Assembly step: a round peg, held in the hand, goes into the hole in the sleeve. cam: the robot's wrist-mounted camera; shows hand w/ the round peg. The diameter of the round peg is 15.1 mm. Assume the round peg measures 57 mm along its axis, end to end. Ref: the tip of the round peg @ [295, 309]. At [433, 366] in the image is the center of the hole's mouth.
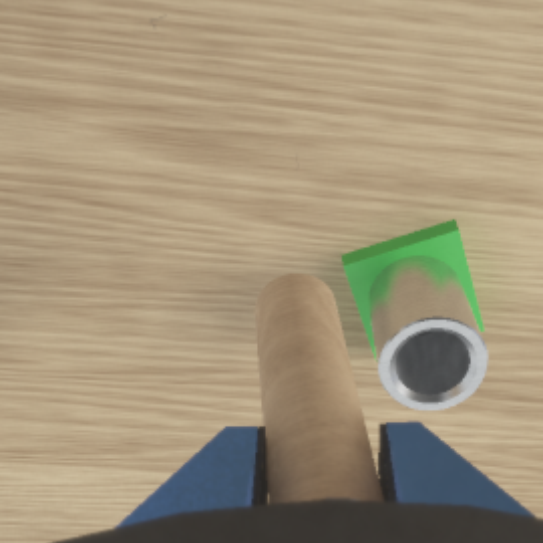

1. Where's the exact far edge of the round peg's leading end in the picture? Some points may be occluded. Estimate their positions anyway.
[301, 343]
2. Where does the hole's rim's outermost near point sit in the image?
[430, 334]
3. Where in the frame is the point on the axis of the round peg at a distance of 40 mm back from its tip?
[317, 450]
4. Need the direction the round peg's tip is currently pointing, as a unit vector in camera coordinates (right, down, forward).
[-0.09, -0.58, 0.81]
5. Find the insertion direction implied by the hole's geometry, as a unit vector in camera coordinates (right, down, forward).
[0.00, -0.53, 0.85]
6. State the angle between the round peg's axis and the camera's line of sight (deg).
31 degrees
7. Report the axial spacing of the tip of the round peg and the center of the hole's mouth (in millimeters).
7.6 mm
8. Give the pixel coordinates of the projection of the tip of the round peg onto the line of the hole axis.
[438, 386]
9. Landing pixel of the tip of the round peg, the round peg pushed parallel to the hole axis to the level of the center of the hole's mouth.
[295, 291]
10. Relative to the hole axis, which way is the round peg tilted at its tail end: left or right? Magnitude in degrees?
Right, 5 degrees
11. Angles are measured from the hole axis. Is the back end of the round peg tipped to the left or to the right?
right
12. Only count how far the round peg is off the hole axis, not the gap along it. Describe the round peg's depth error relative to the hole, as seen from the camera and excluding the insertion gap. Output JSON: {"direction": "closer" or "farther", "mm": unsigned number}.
{"direction": "closer", "mm": 21.1}
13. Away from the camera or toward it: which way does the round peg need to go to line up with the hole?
away
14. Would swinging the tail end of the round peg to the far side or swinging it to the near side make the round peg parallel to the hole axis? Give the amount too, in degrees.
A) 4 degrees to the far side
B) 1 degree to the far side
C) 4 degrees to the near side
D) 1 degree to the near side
C
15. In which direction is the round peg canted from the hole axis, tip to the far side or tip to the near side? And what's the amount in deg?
Near side, 4 degrees
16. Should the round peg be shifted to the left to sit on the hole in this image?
No
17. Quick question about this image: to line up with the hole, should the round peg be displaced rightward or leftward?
It should be displaced rightward.
